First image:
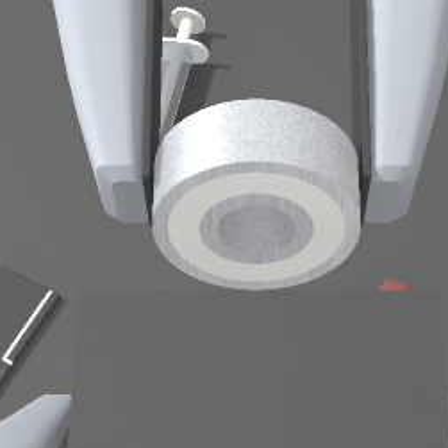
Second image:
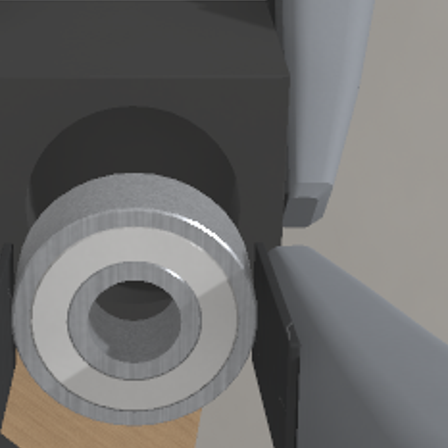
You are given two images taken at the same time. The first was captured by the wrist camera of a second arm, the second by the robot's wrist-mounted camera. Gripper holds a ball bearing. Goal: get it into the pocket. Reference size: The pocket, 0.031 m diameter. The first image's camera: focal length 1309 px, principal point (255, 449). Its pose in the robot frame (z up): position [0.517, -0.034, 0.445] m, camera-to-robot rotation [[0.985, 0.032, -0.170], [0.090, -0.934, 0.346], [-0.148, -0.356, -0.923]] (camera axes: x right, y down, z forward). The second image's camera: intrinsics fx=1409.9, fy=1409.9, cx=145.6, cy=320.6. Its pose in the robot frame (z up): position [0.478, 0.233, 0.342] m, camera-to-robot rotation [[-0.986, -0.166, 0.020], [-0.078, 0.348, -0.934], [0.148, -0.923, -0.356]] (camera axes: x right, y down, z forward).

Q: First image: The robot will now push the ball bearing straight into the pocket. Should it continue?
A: Yes. It's lined up and straight, so push it straight in.
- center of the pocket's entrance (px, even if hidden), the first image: (256, 372)
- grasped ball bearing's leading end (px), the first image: (256, 230)
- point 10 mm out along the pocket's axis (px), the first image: (256, 311)
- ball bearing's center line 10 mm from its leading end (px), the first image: (256, 175)
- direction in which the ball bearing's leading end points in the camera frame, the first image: [0.00, 0.89, -0.46]
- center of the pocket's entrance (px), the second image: (133, 208)
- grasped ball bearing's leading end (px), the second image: (133, 281)
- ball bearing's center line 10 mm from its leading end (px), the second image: (134, 317)
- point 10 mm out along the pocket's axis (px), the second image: (133, 237)
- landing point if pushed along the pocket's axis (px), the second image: (133, 208)
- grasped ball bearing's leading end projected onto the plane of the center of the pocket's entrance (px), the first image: (256, 372)

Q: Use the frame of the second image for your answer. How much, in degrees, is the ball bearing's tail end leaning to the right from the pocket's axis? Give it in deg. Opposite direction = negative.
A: 0
